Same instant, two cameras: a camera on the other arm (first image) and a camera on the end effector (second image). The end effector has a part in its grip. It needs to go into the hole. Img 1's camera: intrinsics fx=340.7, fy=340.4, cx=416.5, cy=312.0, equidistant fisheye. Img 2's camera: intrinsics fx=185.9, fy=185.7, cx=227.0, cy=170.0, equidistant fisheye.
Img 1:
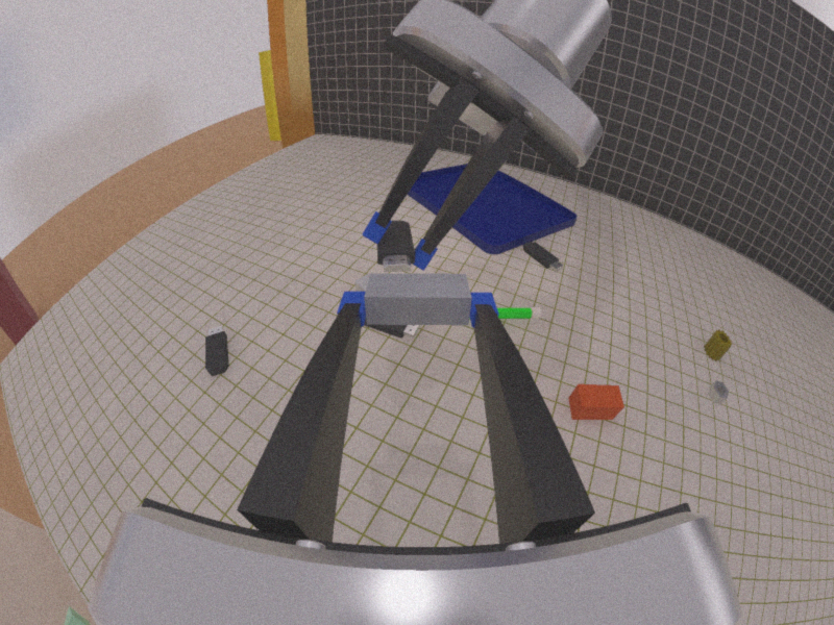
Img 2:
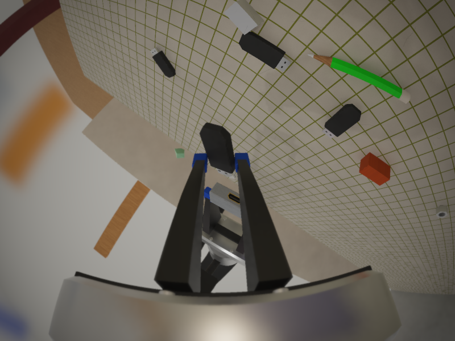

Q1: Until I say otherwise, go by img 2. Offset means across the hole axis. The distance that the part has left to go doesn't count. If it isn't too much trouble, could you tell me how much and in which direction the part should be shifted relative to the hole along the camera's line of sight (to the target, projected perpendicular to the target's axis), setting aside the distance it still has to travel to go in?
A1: 10.4 mm toward the camera
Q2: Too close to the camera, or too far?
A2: Too far.
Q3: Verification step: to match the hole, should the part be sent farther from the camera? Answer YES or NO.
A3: NO
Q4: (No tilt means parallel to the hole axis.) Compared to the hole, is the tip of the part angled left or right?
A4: Right.
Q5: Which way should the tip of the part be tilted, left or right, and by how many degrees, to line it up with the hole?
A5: Left, 9 degrees
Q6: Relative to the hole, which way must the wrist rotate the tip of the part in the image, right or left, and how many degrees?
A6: Left, 9 degrees
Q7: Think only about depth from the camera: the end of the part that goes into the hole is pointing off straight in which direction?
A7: Away from the camera
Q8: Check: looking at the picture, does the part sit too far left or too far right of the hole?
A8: Too far left
